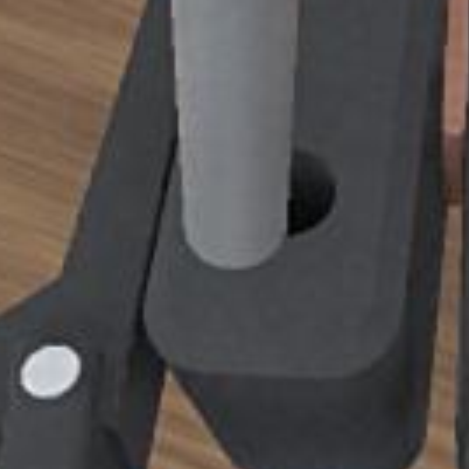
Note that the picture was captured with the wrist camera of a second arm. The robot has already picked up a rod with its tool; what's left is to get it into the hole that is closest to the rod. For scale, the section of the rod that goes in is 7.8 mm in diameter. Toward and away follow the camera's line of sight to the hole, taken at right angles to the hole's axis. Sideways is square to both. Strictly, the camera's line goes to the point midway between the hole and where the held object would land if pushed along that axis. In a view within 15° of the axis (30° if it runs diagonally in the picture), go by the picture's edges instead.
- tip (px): (236, 223)
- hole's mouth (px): (288, 192)
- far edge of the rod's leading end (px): (221, 183)
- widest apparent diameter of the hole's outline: 98 px
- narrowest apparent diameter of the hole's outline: 85 px
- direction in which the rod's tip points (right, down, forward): [-0.15, 0.62, 0.77]
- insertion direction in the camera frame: [0.01, 0.54, 0.84]
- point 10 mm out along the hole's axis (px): (270, 138)
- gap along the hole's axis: 10 mm
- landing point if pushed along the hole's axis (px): (257, 275)
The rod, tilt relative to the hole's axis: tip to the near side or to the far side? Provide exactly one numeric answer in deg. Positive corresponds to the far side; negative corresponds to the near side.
-1.9
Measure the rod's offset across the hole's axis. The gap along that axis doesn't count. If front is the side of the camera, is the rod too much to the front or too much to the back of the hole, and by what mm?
Too much to the front, 6 mm.
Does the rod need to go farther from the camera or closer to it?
Farther from the camera, by 6 mm.
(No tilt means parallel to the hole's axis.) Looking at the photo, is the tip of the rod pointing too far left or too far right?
It's pointing too far left.
